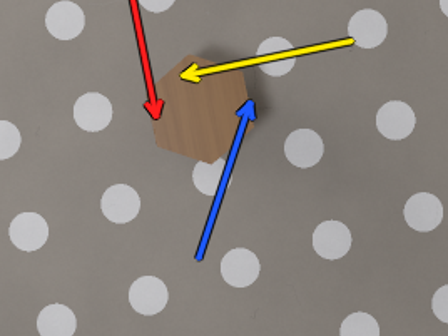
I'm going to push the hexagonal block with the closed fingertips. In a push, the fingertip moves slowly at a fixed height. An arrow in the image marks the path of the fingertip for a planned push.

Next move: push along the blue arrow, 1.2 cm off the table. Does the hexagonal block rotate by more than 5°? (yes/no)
yes

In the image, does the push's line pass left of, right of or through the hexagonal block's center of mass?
Right of it

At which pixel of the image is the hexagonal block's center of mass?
(196, 109)

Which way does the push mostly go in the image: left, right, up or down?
up

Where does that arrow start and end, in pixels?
From (198, 257) to (250, 103)
